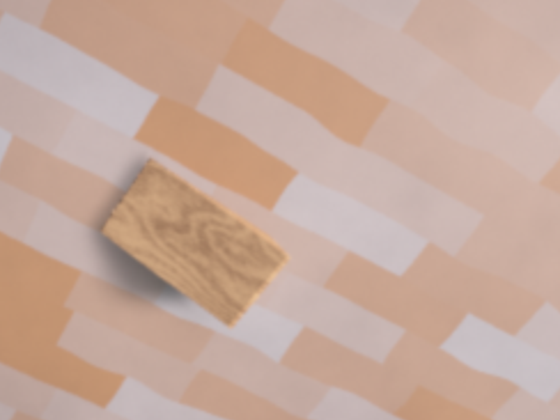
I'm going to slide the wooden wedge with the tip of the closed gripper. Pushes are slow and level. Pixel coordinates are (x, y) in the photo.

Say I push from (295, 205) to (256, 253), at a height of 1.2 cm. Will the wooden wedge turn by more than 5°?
Yes
